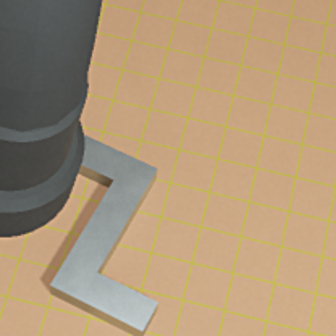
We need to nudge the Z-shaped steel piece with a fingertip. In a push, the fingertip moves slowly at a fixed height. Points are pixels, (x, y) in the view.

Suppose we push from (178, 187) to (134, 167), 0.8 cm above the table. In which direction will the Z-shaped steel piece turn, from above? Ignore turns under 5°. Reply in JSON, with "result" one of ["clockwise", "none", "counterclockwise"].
{"result": "counterclockwise"}
